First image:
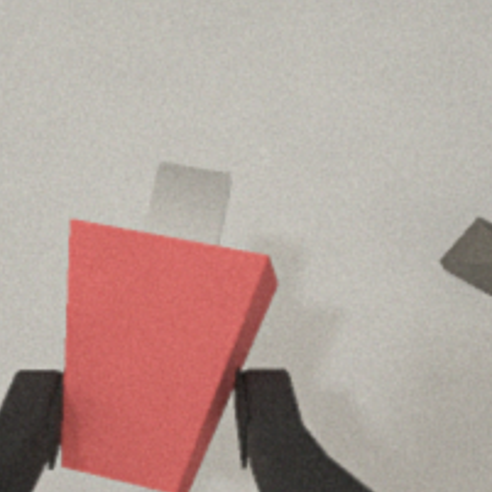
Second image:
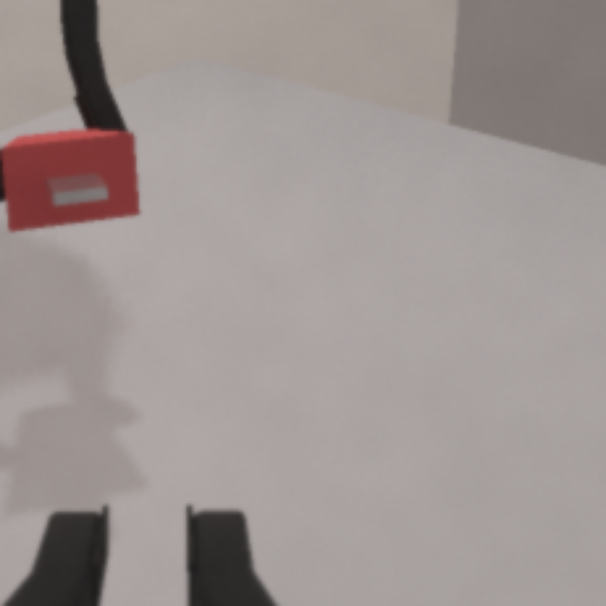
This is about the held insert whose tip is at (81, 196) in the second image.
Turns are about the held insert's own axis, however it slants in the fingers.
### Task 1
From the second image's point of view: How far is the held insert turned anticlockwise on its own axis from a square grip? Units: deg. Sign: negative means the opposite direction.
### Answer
-9

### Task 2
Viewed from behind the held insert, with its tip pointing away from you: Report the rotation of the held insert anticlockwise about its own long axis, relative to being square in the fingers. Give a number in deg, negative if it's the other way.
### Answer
9
